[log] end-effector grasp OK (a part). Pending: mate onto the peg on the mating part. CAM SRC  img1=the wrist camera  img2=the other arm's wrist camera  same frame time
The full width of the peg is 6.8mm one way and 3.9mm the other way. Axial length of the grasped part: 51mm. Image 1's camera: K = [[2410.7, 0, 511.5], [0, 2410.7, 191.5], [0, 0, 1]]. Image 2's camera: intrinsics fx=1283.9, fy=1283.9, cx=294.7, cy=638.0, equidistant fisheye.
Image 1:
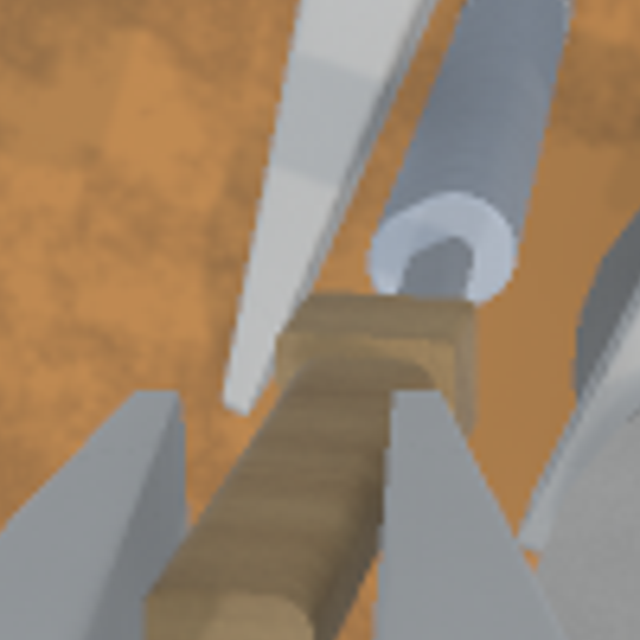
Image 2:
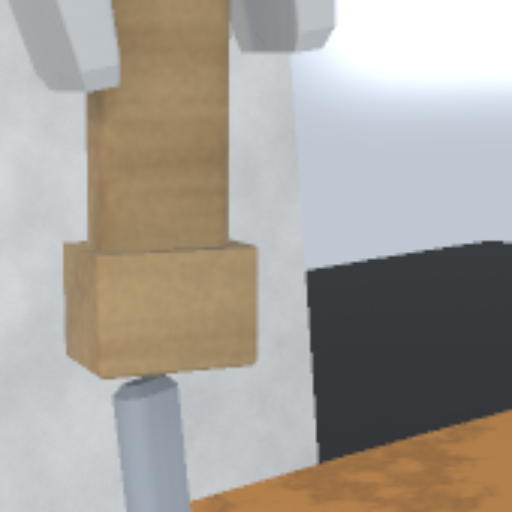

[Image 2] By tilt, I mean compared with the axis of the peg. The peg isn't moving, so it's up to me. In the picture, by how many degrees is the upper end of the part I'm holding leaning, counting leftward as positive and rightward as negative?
-5°

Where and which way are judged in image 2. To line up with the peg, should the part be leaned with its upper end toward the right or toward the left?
Its upper end should be leaned toward the left.

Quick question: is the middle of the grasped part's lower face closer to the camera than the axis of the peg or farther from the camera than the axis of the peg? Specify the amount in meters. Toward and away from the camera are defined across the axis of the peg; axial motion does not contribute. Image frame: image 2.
0.0003 m closer

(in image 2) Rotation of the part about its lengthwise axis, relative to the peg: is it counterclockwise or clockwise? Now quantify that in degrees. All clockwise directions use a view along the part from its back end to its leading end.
29° clockwise

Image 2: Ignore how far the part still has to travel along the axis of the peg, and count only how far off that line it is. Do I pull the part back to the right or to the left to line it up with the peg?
left

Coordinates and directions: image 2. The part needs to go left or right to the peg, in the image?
Left
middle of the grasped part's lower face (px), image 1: x=392, y=358
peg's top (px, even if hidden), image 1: x=410, y=359
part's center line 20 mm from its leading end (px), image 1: x=337, y=453
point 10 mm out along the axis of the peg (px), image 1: x=395, y=407
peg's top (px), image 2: x=144, y=379
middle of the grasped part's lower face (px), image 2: x=159, y=360
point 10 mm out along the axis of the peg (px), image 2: x=132, y=268
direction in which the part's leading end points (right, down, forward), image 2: [-0.01, 0.91, 0.41]
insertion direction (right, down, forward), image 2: [0.07, 0.90, 0.42]
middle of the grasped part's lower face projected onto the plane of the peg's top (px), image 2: x=161, y=378
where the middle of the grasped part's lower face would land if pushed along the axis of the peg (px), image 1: x=394, y=350
